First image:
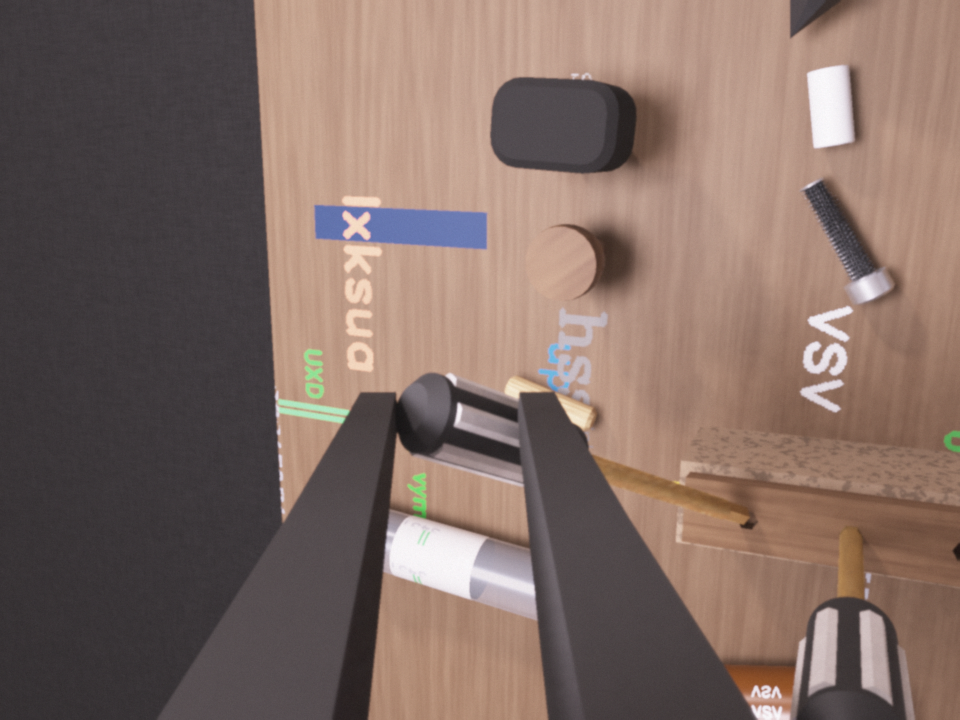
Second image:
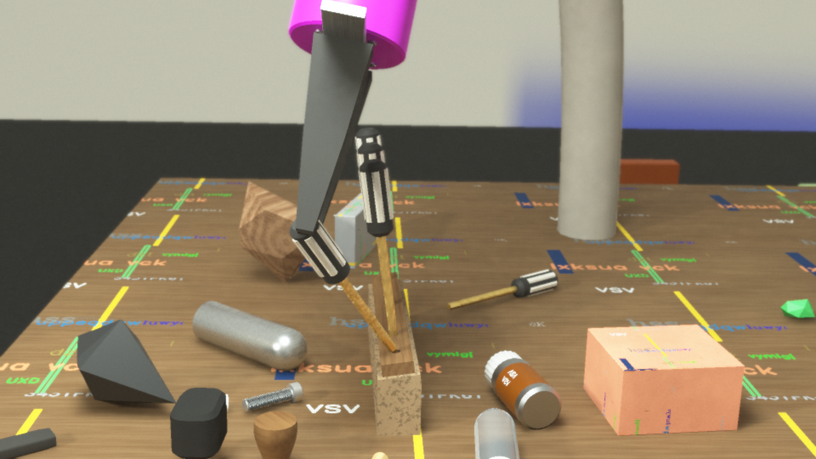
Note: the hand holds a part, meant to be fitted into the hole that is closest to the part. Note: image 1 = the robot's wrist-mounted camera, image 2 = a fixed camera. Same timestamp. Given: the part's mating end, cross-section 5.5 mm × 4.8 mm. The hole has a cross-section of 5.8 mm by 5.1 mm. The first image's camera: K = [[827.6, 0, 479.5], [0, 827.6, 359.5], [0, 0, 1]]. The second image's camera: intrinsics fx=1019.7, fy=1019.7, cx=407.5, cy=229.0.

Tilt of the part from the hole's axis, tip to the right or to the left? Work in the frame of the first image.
right
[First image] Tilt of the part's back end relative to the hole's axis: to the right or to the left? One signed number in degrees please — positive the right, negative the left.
-31
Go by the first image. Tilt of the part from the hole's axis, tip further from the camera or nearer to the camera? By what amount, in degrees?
13° further
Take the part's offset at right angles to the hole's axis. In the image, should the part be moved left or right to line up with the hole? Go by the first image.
Right
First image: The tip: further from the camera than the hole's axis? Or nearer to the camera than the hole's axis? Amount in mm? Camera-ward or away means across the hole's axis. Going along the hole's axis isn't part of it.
1 mm nearer
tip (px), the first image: (741, 515)
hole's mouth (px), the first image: (747, 520)
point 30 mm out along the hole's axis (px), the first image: (733, 552)
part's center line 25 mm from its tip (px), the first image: (690, 498)
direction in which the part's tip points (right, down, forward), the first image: [0.73, 0.29, 0.62]
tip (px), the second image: (392, 348)
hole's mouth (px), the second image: (396, 351)
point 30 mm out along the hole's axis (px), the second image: (390, 304)
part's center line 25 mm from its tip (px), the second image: (375, 324)
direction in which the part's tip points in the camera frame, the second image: [0.39, 0.63, 0.67]
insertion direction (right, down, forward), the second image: [0.11, 0.95, 0.28]
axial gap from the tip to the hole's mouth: 2 mm
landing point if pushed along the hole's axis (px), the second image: (393, 352)
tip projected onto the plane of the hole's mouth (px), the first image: (742, 512)
